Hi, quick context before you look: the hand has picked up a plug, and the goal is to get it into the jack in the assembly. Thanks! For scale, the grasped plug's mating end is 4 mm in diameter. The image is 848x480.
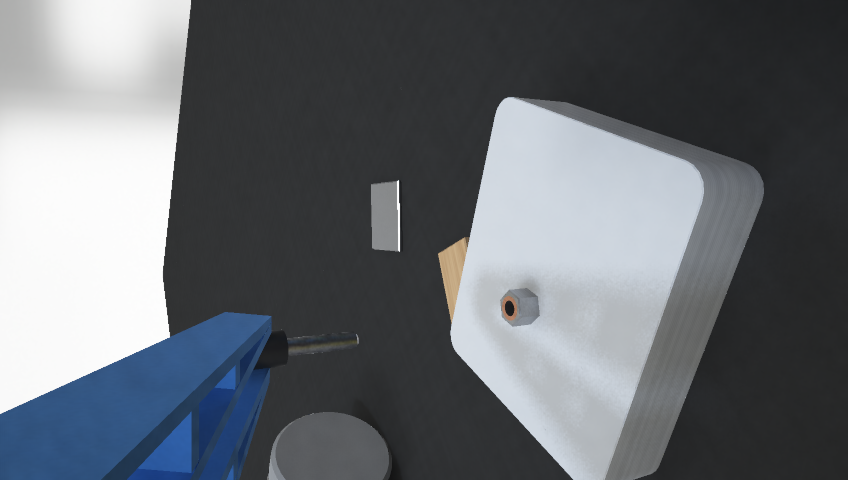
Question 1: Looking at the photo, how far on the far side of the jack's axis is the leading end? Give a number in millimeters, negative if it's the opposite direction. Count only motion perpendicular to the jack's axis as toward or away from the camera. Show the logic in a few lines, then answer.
Leading end at (356, 339), jack at (509, 308)
Gap along the axis ≈ 53.3 mm
Pushed straight in, it lands at (531, 317)
Its miss has a component of 20.3 px nearer to the camera
Scale that way ≈ 2.12 px/mm
Offset = 20.3 / 2.12 = 9.6 mm
Final answer: -9.6

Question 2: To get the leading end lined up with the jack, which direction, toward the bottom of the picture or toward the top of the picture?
up
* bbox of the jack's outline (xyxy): [504, 300, 514, 316]
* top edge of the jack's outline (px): (508, 300)
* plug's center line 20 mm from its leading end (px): (273, 348)
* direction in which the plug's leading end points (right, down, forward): [0.86, -0.02, 0.51]
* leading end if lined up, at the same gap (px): (340, 327)
